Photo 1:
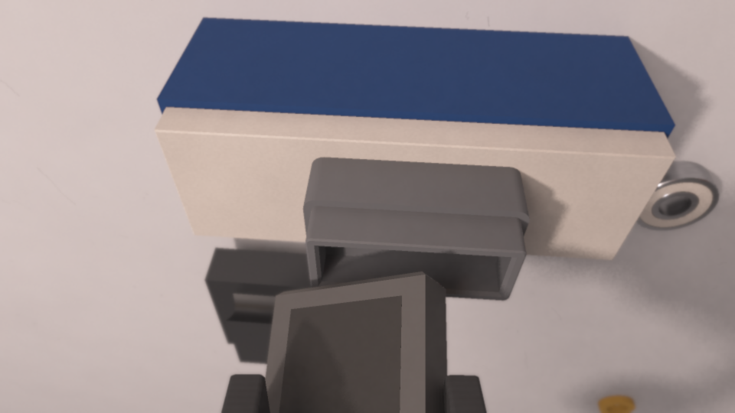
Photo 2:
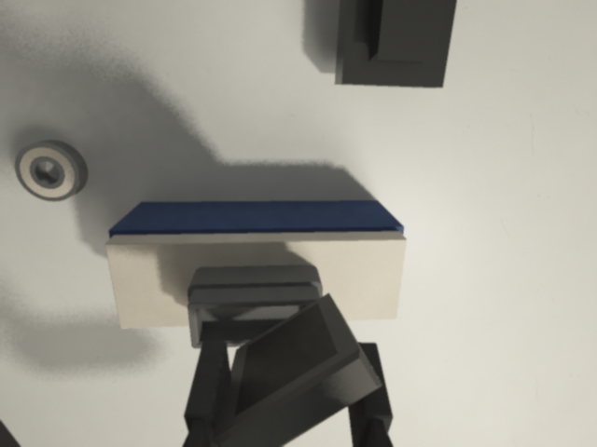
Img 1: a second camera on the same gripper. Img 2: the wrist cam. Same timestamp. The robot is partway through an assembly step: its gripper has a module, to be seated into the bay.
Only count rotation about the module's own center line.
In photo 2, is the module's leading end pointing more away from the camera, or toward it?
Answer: away
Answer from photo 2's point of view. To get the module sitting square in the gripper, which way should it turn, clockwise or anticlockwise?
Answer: clockwise
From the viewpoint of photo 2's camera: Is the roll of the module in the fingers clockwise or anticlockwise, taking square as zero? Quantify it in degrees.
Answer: 32.1° anticlockwise
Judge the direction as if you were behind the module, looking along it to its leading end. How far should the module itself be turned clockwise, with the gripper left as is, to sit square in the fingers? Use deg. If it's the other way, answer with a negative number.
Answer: 32.1
